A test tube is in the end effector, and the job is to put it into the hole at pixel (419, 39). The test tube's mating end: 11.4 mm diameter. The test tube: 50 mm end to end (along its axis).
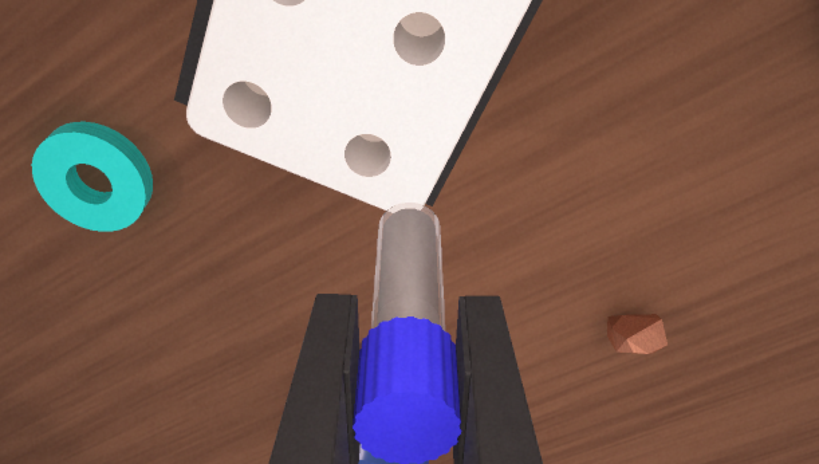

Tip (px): (409, 226)
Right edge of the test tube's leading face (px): (436, 228)
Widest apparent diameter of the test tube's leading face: 55 px
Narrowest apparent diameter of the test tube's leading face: 47 px
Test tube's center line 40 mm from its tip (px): (407, 376)
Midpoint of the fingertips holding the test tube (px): (407, 357)
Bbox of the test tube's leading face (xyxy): [381, 202, 437, 249]
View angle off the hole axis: 18 degrees
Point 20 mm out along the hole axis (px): (416, 69)
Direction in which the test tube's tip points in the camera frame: [0.01, -0.64, 0.77]
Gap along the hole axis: 62.6 mm
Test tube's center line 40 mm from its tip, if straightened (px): (397, 376)
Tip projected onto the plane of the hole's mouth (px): (419, 95)

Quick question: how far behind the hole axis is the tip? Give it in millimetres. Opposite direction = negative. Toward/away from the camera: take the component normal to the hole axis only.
13.7

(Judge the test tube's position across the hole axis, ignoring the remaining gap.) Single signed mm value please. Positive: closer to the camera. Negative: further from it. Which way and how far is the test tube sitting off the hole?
-13.7

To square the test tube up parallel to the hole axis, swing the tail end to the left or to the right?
Left

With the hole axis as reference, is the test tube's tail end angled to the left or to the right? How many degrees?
Right, 2 degrees
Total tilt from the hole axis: 2 degrees
